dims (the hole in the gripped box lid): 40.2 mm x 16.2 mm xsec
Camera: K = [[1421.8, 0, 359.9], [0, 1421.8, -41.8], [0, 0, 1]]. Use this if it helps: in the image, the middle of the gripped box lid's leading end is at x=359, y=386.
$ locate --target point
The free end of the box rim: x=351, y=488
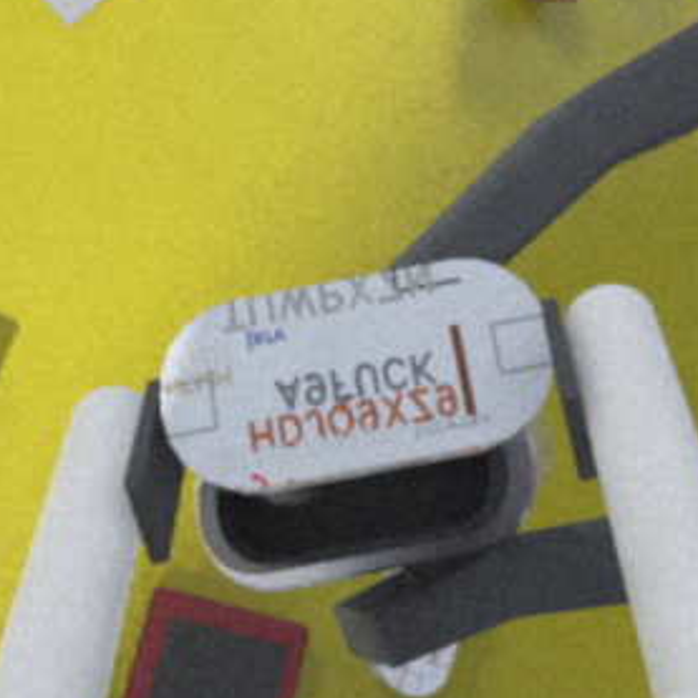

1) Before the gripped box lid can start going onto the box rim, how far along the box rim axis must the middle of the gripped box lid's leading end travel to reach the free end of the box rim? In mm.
Unclear when looking along the axis: roughly 0 to 13 mm. A look from the side would settle it.
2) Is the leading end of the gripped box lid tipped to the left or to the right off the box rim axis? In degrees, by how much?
left, 7.9°
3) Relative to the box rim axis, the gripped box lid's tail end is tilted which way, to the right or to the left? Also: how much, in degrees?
right, 7.9°
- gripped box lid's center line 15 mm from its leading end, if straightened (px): x=339, y=386
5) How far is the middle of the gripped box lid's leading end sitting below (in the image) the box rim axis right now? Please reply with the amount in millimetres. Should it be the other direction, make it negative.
-12.3
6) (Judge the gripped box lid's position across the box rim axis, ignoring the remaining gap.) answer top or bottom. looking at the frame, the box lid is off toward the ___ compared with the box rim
top
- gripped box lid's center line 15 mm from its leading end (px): x=357, y=374
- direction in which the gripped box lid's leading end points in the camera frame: [0.01, 0.37, 0.93]
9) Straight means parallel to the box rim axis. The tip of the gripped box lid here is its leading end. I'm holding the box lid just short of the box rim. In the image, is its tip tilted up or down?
Down
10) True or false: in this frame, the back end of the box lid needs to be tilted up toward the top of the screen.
False
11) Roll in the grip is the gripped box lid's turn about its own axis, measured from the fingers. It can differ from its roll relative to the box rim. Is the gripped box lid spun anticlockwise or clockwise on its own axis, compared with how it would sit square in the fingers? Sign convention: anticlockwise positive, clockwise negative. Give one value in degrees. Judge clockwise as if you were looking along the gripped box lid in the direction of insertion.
0.2
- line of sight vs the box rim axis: 9.8°
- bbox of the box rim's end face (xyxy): [197, 404, 508, 575]
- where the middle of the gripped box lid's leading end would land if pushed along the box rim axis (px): x=363, y=386
